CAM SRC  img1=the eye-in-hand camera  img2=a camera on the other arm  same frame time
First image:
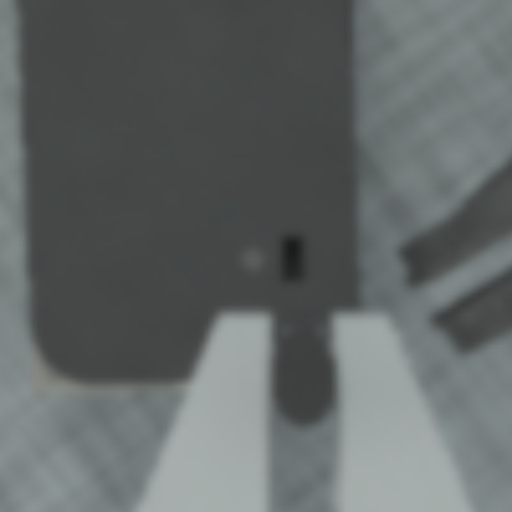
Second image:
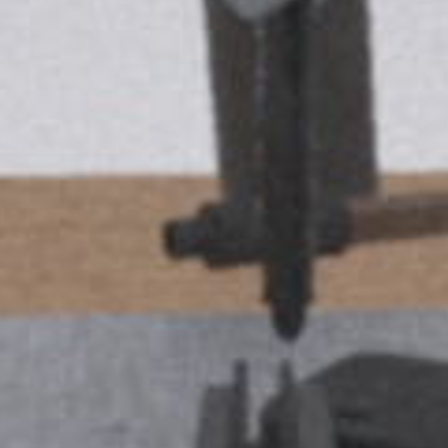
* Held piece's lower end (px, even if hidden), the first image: (303, 346)
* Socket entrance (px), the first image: (293, 259)
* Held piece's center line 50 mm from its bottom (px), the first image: (303, 372)
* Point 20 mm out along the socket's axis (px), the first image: (302, 247)
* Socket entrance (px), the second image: (352, 414)
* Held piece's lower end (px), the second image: (288, 341)
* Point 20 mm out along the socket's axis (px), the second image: (356, 247)
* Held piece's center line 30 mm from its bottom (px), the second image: (287, 78)
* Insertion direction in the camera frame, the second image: [0.00, 0.93, 0.36]
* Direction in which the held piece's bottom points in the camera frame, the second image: [0.01, 0.95, 0.30]
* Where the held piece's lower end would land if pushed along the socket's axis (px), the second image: (287, 403)
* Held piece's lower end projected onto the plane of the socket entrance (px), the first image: (299, 346)
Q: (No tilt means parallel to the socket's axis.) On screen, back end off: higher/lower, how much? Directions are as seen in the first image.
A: Lower, 2.4°
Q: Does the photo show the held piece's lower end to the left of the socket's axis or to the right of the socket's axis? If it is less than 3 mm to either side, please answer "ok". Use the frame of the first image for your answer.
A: ok
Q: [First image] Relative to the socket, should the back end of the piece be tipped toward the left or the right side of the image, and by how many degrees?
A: Toward the right side, 2.5 degrees
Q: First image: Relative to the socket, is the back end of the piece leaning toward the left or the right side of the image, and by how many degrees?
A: Toward the left side, 2.5 degrees
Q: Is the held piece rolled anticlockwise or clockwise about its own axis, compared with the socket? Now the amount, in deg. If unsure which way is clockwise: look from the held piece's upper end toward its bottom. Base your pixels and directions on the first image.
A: Hard to tell from this view: somewhere between 21.0° clockwise and 8.0° anticlockwise. I'd look again from closer, or from another side.
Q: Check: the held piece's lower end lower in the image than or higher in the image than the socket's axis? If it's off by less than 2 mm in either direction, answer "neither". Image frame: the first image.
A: Lower
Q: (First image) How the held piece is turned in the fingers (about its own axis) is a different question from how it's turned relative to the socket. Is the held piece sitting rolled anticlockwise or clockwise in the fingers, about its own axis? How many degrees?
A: Can't tell exactly from this view: somewhere between 13.0° clockwise and 16.0° anticlockwise. A closer look or another angle would help.
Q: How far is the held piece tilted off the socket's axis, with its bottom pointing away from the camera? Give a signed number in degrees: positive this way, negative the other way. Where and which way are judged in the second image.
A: -3.4
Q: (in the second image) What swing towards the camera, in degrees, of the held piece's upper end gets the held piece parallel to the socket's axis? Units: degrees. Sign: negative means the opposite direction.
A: +3.4
